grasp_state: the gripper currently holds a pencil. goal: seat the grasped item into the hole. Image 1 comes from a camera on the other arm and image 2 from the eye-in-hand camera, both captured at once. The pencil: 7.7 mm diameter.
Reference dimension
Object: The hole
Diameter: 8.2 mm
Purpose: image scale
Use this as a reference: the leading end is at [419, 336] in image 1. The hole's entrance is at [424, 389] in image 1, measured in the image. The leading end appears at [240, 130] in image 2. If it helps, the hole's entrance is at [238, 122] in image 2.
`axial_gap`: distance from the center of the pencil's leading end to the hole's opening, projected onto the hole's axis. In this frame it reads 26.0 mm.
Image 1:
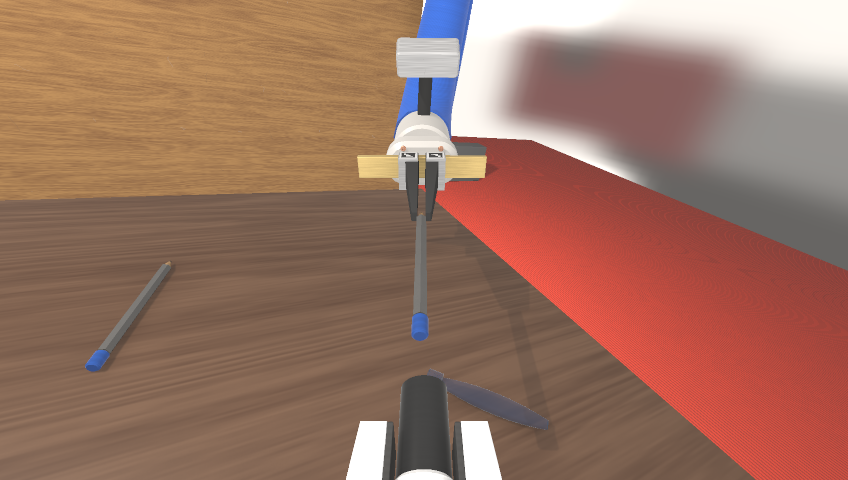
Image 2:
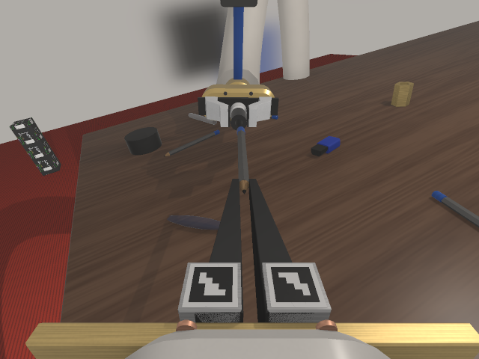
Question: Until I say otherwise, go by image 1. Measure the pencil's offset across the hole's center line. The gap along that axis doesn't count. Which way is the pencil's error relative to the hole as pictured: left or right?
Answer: Left

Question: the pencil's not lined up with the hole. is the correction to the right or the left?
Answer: to the right
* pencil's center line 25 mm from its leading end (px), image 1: [420, 298]
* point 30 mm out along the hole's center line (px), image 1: [424, 330]
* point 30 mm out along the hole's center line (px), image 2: [239, 131]
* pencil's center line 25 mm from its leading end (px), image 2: [241, 138]
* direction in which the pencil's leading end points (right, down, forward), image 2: [0.00, -0.49, 0.87]
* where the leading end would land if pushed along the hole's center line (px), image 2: [240, 122]
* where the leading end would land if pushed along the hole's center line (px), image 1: [419, 388]
